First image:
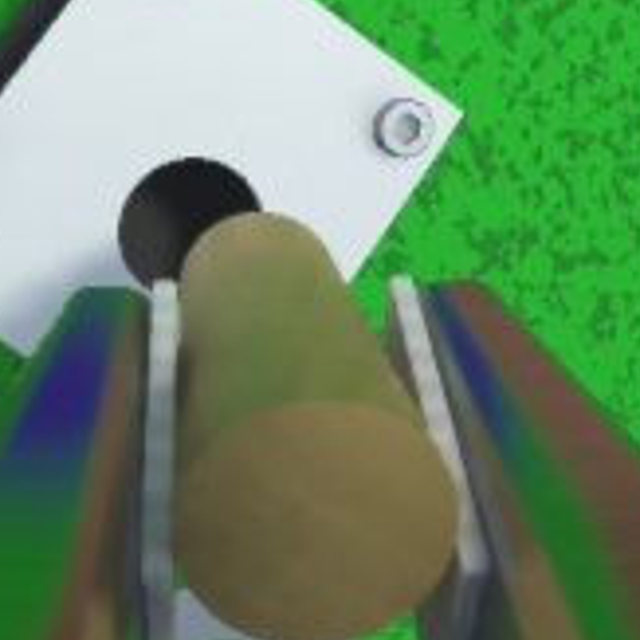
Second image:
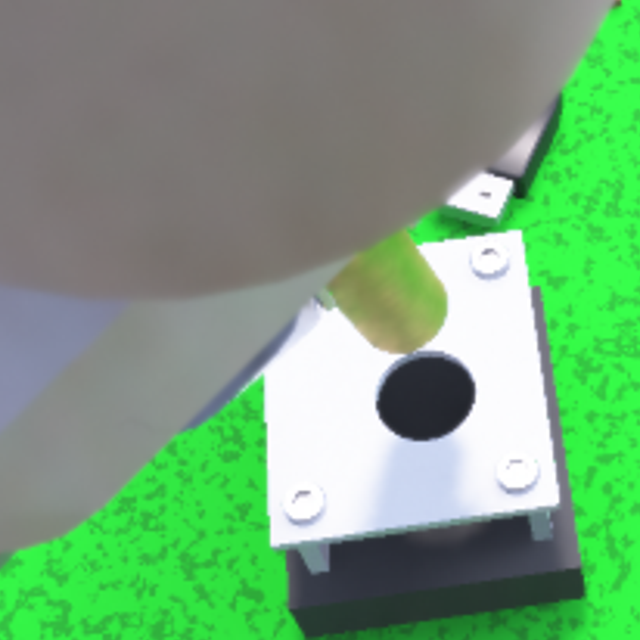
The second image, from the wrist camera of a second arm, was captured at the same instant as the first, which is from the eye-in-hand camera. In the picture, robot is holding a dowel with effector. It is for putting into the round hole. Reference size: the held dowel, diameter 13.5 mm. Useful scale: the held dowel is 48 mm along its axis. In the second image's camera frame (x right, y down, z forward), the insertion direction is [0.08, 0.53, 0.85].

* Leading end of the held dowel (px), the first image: [258, 288]
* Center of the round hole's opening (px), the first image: [192, 230]
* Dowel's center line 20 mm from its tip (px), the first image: [275, 356]
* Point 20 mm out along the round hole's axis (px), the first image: [239, 270]
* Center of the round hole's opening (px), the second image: [425, 394]
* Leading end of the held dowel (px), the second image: [402, 309]
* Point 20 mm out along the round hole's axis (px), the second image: [405, 329]
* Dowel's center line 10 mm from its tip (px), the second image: [380, 281]
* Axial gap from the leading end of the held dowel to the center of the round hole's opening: 25.7 mm
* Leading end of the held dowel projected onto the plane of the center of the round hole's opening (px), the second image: [427, 395]
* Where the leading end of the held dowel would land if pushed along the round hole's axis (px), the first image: [194, 233]
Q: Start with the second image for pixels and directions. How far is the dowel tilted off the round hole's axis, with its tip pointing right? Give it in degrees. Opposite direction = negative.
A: 10
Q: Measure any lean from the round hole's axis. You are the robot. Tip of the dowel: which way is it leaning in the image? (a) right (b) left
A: a
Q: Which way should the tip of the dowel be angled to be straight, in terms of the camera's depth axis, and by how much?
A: Toward the camera, 6°
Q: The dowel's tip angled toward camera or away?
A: away
